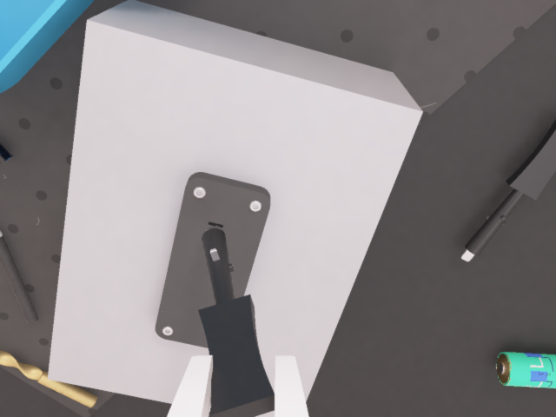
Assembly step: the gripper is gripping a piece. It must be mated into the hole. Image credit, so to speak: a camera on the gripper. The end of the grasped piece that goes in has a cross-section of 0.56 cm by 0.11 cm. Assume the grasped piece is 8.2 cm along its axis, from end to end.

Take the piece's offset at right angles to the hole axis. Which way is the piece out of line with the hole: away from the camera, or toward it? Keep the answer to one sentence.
It is out of line toward the camera.

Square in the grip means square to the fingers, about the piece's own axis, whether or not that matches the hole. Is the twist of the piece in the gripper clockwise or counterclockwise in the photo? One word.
counterclockwise

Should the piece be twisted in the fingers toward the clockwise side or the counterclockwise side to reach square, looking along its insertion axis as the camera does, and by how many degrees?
the clockwise side, 12 degrees

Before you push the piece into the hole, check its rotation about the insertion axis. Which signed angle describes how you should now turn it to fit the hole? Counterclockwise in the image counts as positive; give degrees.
-28°

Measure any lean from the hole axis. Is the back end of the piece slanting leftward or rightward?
It slants rightward.

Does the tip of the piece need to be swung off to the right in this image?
Yes.

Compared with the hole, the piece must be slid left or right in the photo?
Right
